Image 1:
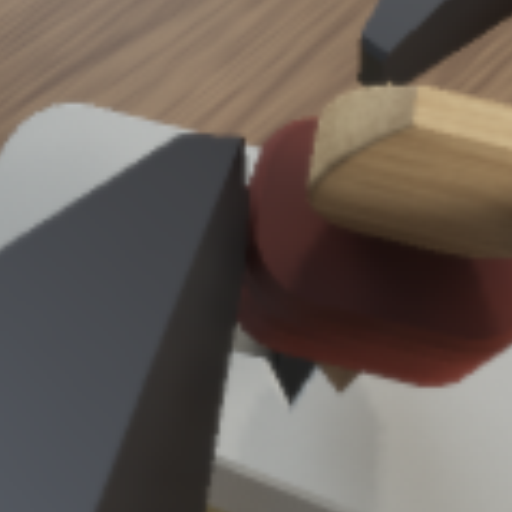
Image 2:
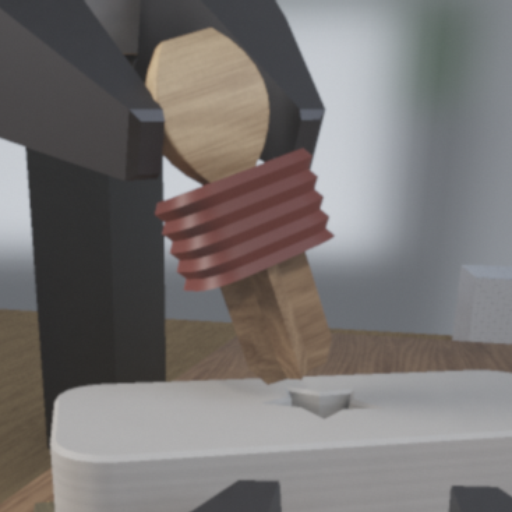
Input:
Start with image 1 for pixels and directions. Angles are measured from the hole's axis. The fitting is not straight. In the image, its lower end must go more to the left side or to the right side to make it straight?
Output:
right

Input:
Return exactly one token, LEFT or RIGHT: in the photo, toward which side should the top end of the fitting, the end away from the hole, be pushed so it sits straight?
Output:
LEFT

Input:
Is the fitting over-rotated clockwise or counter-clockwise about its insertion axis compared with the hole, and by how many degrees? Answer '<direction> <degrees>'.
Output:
counter-clockwise 11

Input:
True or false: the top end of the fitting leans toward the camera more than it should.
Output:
True

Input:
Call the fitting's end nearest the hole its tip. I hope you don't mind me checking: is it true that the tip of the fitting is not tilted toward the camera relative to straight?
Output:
Yes

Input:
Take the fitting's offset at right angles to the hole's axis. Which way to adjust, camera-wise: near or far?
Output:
Far.

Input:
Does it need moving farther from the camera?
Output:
Yes.

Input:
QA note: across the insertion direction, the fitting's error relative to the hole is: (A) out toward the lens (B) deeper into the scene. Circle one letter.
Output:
A

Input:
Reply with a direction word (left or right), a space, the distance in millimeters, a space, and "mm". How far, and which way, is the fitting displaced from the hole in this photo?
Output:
right 2.9 mm

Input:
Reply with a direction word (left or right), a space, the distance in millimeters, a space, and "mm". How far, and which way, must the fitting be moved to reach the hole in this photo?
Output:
left 2.9 mm
